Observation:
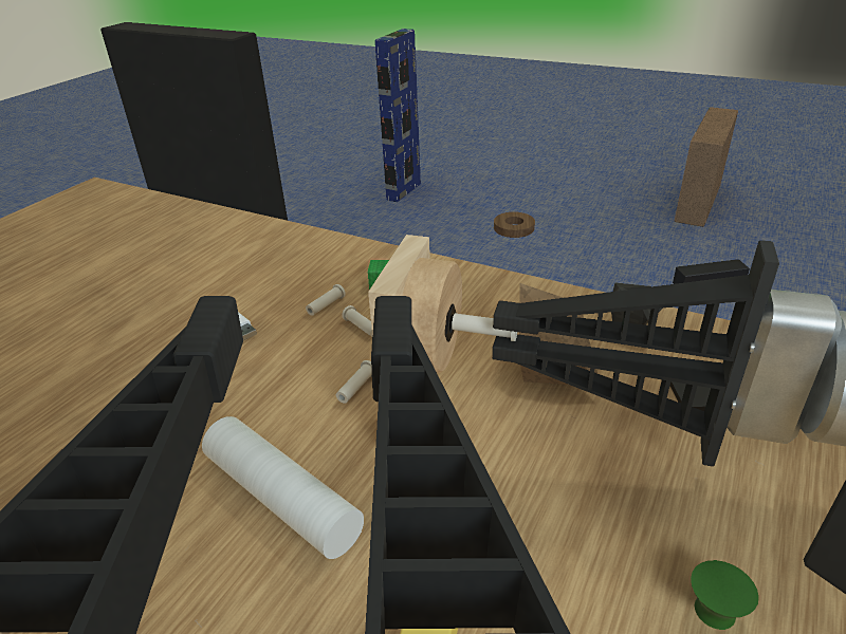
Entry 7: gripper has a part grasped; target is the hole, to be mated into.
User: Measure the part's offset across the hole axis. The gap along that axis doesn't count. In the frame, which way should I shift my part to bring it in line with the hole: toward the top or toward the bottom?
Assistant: bottom
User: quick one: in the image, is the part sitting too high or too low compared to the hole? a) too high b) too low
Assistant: a
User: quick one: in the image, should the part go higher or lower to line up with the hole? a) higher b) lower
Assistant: b
